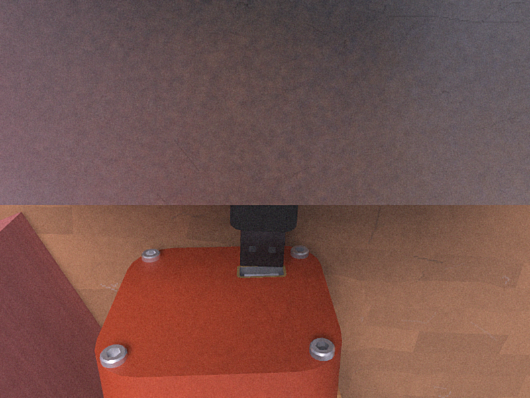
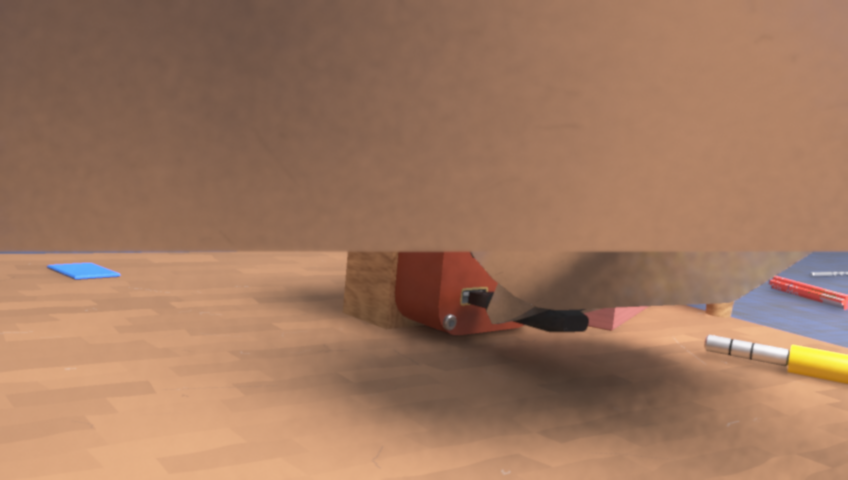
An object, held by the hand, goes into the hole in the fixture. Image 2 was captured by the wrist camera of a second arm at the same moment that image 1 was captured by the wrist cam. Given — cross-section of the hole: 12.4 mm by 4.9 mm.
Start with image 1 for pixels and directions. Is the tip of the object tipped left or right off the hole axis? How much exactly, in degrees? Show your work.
Tip at (261, 262)
10 mm back along its center line: (262, 231)
If it were straight, that would be at (261, 230)
The difference has a component of 1.5 px right
At about 3.7 px/mm, that's 1.5 / 3.7 = 0.4 mm
Its rear end leans asin(0.4 / 10) = 2° that way, so its tip points left
Answer: Left, 2 deg
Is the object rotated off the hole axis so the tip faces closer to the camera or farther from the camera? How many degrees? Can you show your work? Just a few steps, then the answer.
If it were straight, the object would be seen about 58° from end-on
It's seen about 57° from end-on
Its rear end leans 58 - 57 = 1° closer to the camera, so its tip points farther from the camera
Answer: Farther, 1 deg
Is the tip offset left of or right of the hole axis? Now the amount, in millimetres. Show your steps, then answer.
Tip at (261, 262), hole at (261, 271)
Gap along the axis ≈ 2.9 mm
Pushed straight in, it lands at (261, 271)
Its miss has a component of 0.0 px right
Scale that way ≈ 3.54 px/mm
Offset = 0.0 / 3.54 = 0.0 mm
Answer: 0.0 mm
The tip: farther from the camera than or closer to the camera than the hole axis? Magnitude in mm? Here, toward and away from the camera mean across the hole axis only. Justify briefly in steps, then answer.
Image 1: tip at (261, 262), hole at (261, 271)
Image 2: tip at (479, 297), hole at (474, 295)
Let g be the gap along the axis, d the offset away from image 1's camera, and s the offset to the right in image 1
s ≈ 0.0 mm
In image 1 it looks 2.4 mm out along the axis: 0.84 g + 0.54 d = 2.4
In image 2 it looks -0.1 mm across the axis (down is positive): 0.97 d + 0.22 s = -0.1
Solving: g = 2.9 mm, d = -0.1 mm
Answer: Closer, 0.1 mm
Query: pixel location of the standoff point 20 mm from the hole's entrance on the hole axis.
(261, 206)
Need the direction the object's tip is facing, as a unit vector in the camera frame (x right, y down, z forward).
[-0.04, 0.91, 0.42]
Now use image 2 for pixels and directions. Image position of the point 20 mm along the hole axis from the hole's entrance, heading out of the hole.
(514, 307)
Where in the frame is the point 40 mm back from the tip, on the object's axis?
(562, 320)
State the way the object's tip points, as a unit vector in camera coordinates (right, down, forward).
[-0.63, -0.13, 0.77]
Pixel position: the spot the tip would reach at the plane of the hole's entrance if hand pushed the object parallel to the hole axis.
(474, 295)
